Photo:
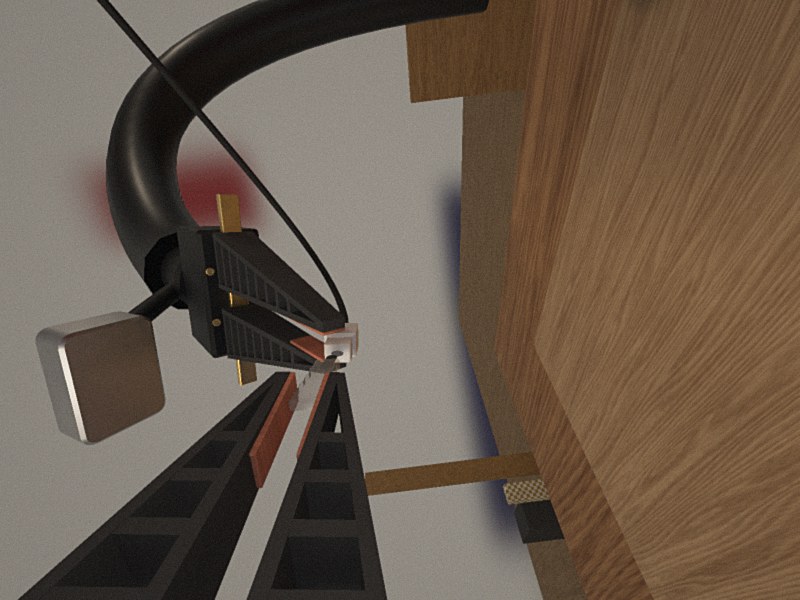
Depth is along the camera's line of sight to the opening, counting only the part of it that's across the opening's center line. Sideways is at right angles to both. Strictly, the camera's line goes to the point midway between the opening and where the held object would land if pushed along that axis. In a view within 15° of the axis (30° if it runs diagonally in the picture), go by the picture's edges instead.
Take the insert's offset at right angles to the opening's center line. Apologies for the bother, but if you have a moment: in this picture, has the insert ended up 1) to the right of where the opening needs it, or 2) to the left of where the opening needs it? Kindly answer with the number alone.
2
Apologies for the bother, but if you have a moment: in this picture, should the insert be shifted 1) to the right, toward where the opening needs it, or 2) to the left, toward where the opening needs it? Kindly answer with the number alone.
1
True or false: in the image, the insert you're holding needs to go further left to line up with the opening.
False
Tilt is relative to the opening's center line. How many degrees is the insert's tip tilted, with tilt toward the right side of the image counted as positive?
4.4°
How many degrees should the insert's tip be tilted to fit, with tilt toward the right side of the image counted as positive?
-4.4°
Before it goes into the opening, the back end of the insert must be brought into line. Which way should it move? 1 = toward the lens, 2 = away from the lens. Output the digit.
2
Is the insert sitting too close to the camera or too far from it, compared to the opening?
Too far
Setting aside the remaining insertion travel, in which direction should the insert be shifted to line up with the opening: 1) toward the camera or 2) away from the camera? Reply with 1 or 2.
1
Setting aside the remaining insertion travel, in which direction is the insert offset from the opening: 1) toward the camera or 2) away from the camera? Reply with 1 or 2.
2
